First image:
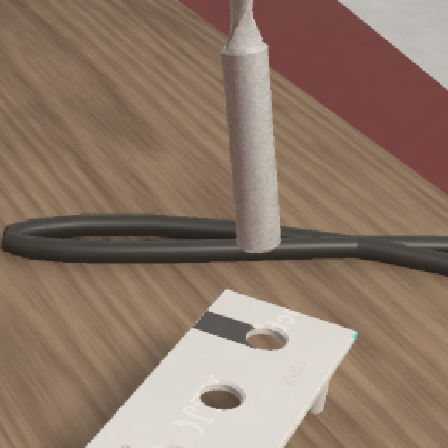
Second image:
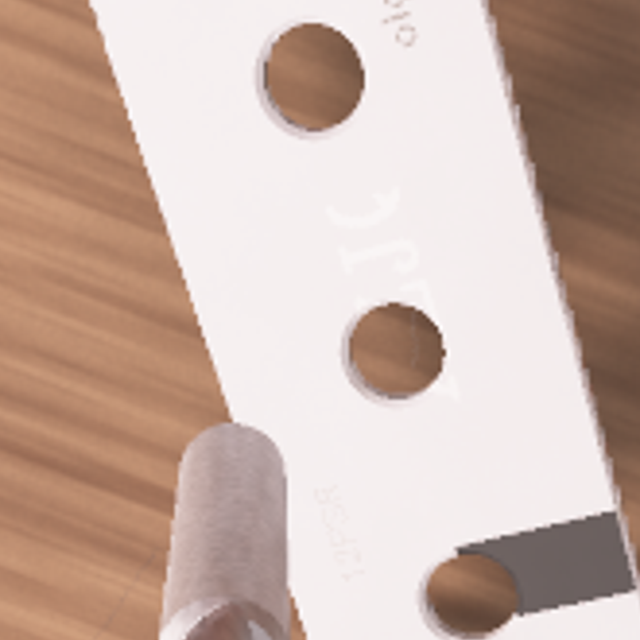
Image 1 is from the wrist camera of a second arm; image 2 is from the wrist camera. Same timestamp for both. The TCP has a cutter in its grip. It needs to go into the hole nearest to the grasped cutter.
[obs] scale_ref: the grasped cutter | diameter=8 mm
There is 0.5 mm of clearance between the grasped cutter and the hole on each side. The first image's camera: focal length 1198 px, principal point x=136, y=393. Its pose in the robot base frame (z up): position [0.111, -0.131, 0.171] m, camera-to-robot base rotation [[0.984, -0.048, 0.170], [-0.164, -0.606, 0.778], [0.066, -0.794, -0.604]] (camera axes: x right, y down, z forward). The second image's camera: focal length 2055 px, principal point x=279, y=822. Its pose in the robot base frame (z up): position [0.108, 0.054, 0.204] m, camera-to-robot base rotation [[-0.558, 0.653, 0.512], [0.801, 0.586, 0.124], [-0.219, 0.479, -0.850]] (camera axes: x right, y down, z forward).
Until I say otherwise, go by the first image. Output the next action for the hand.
Swing the cutter's back end 12 degrees right and 6 degrees towards the camera, pivoting on its leading end. Move the cutter 3.4 mm left and 5.0 mm away from the camera. Then slide it straight in.
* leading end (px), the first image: x=259, y=246
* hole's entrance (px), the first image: x=221, y=394
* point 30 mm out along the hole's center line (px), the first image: x=237, y=272
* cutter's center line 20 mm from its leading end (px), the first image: x=251, y=142
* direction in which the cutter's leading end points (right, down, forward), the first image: [0.12, 0.86, 0.49]
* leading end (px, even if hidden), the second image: x=232, y=471
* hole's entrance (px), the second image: x=395, y=353
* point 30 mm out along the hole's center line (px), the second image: x=330, y=462
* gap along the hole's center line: 39.1 mm
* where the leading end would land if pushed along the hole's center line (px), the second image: x=334, y=329
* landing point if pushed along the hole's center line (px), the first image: x=235, y=411
